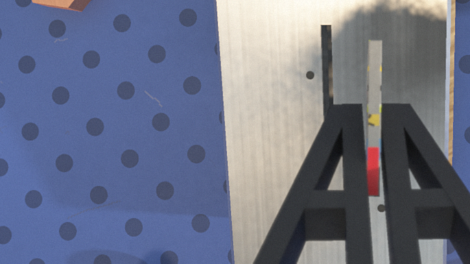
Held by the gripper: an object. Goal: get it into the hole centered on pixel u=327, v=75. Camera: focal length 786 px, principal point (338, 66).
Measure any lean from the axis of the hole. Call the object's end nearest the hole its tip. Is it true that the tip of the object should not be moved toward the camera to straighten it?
No
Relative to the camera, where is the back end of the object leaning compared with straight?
Toward the camera
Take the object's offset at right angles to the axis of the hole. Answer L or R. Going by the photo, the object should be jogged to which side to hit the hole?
L
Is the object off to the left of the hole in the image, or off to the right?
It's off to the right.
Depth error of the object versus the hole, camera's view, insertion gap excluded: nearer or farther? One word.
nearer
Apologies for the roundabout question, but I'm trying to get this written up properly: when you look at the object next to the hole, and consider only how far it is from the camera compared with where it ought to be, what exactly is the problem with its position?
It's too close to the camera
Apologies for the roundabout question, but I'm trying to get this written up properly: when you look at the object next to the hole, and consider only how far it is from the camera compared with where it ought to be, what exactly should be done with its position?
Move it farther from the camera
